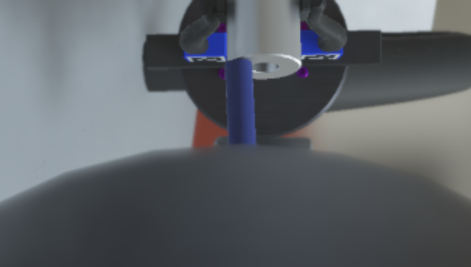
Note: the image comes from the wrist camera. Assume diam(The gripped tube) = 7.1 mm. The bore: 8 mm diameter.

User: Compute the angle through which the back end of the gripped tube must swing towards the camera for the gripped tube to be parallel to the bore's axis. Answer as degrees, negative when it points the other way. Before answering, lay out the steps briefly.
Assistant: Leading end at (238, 63)
20 mm back along its center line: (241, 138)
If it were straight, that would be at (239, 138)
The difference has a component of 0.4 px further from the camera
At about 0.82 px/mm, that's 0.4 / 0.82 = 0.5 mm
Its back end leans asin(0.5 / 20) = 1° that way, so its leading end points nearer to the camera
=> 1
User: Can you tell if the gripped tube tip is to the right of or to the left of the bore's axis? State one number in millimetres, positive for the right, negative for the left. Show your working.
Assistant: Leading end at (238, 63), bore at (264, 67)
Gap along the axis ≈ 0.3 mm
Pushed straight in, it lands at (238, 62)
Its miss has a component of 25.5 px to the left
Scale that way ≈ 3.76 px/mm
Offset = 25.5 / 3.76 = 6.8 mm
=> -6.8
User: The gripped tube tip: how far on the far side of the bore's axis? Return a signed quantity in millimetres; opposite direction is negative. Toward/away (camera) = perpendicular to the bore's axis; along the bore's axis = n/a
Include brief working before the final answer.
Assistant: Leading end at (238, 63), bore at (264, 67)
Gap along the axis ≈ 0.3 mm
Pushed straight in, it lands at (238, 62)
Its miss has a component of 6.2 px nearer to the camera
Scale that way ≈ 1.25 px/mm
Offset = 6.2 / 1.25 = 5.0 mm
=> -5.0
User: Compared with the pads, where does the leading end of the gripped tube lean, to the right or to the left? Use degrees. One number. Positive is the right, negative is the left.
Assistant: -3
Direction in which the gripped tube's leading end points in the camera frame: [-0.04, -0.99, 0.12]
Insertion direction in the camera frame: [-0.01, -0.99, 0.14]
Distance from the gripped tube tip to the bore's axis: 8.4 mm
